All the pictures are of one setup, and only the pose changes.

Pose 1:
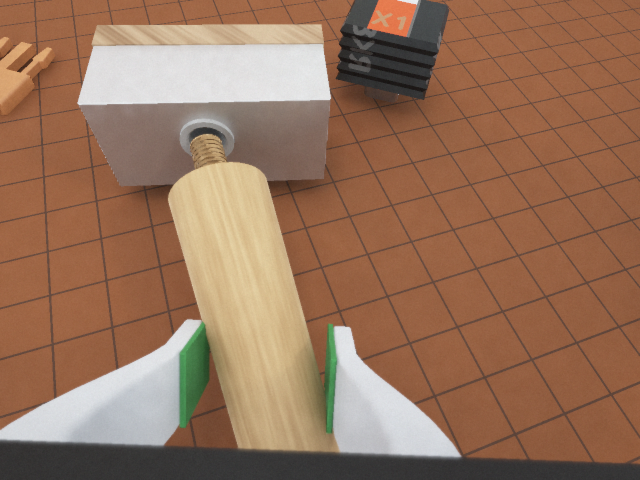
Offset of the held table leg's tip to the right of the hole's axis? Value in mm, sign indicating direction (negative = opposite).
-0.5

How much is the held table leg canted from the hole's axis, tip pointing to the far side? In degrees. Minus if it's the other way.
-4
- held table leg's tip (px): (205, 144)
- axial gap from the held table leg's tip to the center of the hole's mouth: 2.8 mm

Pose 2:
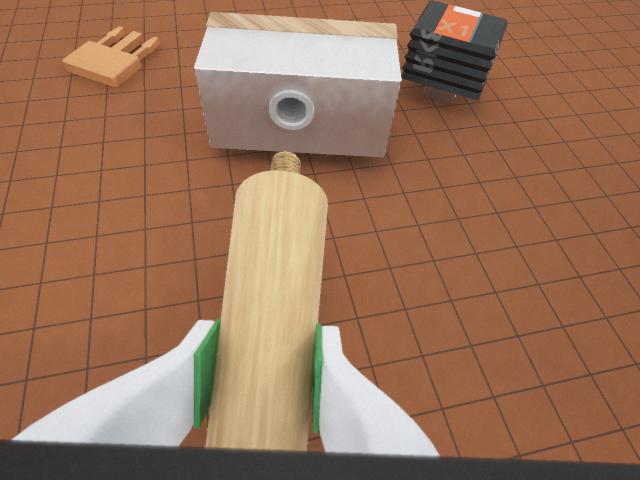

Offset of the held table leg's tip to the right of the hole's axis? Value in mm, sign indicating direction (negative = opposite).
0.0

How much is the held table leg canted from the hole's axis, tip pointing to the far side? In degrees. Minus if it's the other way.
0
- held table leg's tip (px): (286, 161)
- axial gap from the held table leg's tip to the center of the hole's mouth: 26.5 mm

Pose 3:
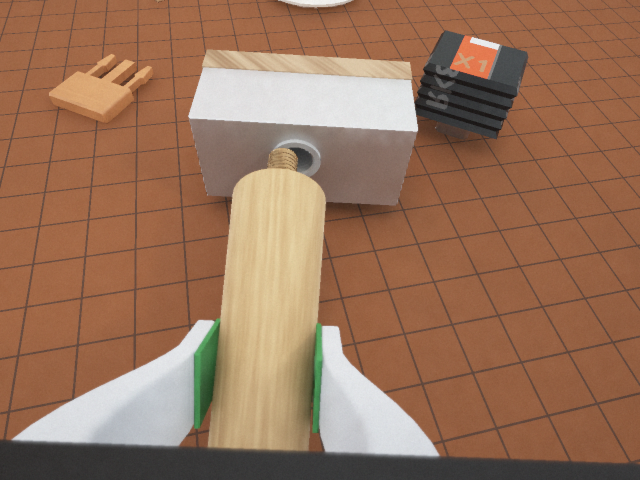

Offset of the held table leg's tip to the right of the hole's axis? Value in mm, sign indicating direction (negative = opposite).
-4.4

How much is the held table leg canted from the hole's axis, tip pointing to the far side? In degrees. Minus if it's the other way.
-2
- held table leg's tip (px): (283, 158)
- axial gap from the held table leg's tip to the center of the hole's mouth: 0.3 mm

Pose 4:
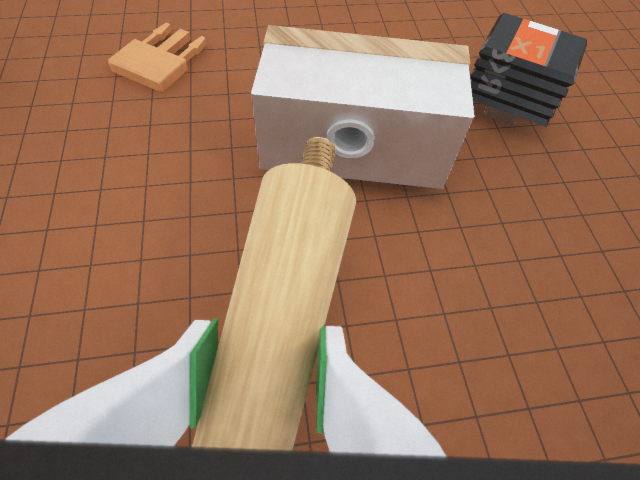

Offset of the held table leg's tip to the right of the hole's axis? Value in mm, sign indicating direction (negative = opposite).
-9.4

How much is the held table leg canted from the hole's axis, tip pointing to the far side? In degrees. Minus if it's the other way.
-5
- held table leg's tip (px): (321, 147)
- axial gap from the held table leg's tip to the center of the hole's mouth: 12.0 mm

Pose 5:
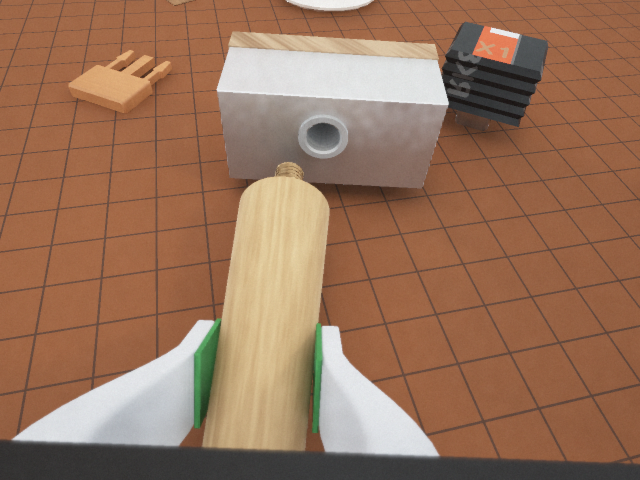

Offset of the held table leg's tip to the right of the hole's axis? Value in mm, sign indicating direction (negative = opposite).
-10.6

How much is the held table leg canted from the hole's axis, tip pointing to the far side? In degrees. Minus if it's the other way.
1
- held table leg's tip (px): (289, 172)
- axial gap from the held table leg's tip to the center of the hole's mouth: 4.2 mm

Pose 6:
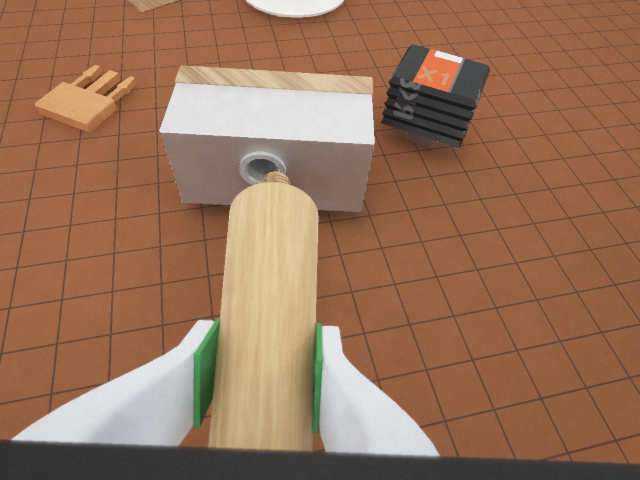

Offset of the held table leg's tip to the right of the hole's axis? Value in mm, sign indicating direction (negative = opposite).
5.3

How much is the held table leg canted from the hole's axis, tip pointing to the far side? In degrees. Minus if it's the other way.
9
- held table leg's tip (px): (276, 182)
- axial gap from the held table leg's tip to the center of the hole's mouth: 4.4 mm

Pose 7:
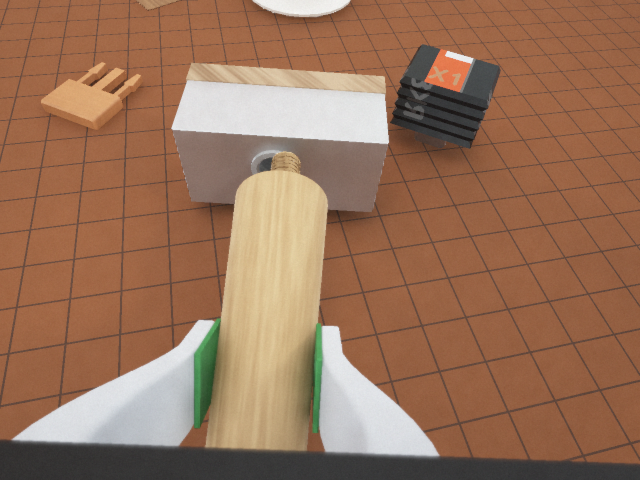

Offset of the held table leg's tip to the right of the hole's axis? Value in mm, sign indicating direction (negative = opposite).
3.7

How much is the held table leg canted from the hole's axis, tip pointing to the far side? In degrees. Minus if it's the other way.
0
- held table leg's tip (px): (286, 161)
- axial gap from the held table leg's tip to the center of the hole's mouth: 3.4 mm

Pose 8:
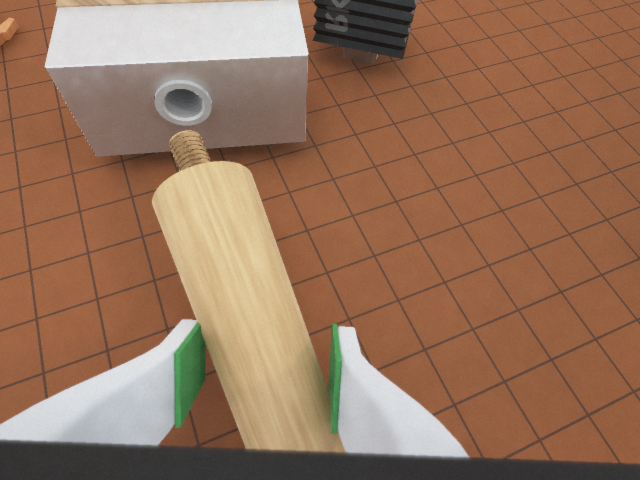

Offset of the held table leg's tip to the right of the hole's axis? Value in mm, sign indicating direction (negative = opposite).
0.5

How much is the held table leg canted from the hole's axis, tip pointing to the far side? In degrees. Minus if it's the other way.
-5
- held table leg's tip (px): (185, 140)
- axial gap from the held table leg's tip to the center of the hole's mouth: 12.7 mm
